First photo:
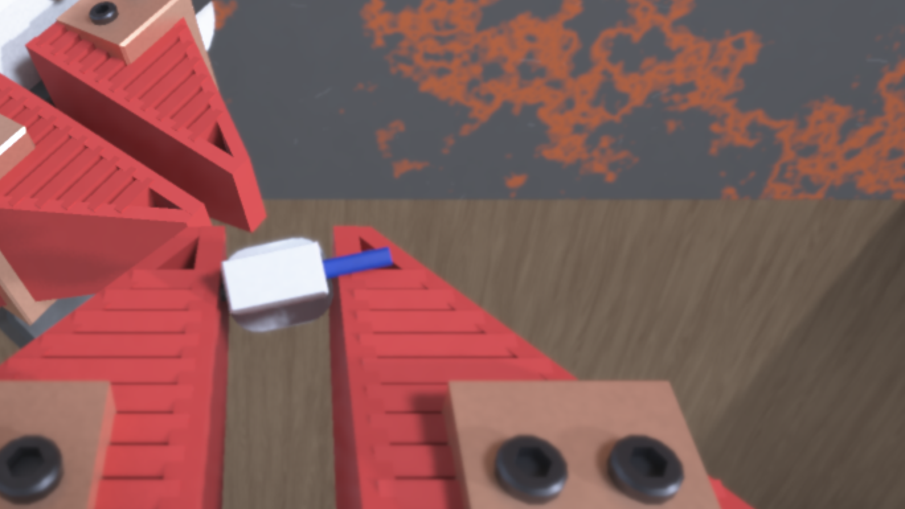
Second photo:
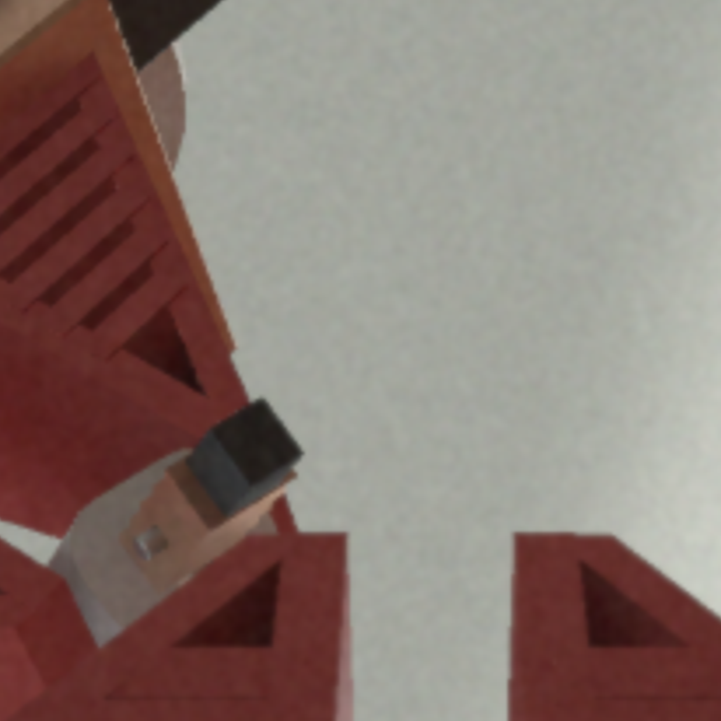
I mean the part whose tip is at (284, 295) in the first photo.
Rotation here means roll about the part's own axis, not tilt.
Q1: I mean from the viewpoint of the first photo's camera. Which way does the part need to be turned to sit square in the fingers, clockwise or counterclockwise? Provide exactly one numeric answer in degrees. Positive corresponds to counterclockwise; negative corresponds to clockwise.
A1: -12
